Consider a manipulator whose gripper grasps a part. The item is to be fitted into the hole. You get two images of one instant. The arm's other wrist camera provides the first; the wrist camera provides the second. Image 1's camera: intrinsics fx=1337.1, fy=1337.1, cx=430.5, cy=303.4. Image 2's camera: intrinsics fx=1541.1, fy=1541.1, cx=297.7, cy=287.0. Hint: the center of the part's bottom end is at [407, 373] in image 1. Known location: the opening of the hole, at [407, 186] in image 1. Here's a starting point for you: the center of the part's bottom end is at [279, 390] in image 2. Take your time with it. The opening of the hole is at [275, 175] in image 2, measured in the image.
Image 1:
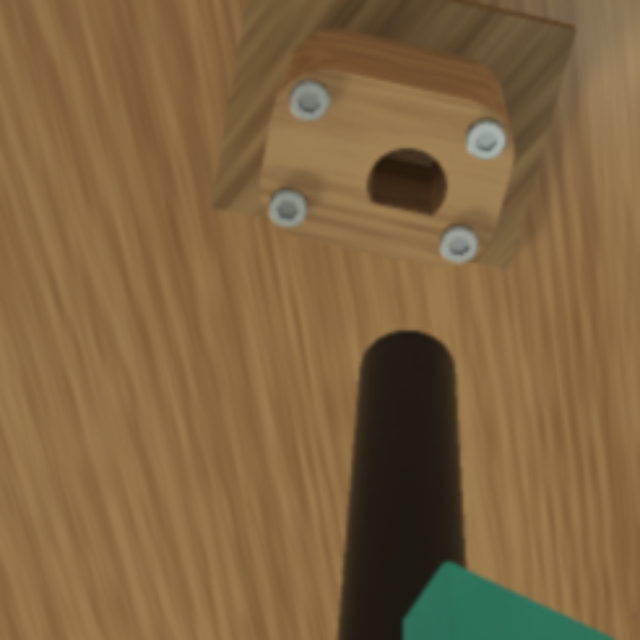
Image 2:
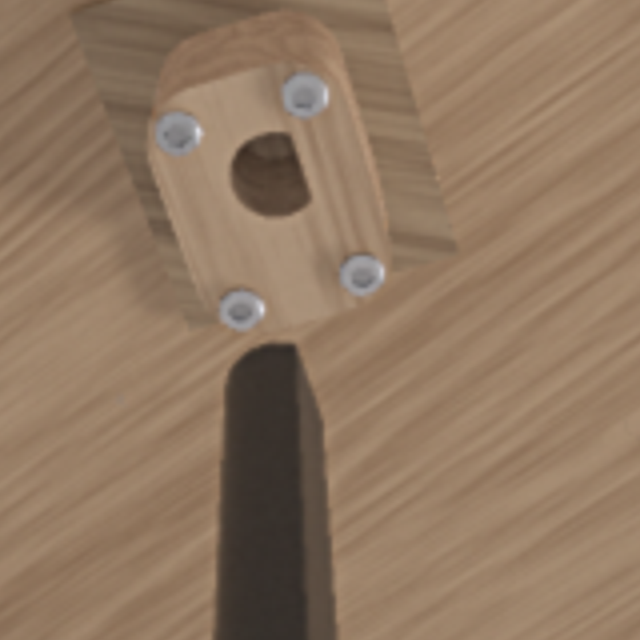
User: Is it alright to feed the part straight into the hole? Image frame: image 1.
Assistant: Yes. It's lined up and straight, so slide it straight in.
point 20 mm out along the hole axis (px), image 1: [406, 231]
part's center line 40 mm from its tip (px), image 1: [404, 571]
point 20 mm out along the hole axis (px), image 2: [275, 229]
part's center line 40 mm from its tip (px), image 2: [284, 624]
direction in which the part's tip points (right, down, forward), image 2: [-0.02, -0.43, 0.90]
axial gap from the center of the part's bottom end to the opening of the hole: 65 mm
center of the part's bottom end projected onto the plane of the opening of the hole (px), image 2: [276, 172]
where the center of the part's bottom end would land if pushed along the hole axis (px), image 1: [408, 189]

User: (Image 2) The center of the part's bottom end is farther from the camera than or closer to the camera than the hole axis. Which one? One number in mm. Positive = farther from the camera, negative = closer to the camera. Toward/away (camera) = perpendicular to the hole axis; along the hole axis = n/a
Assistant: 0
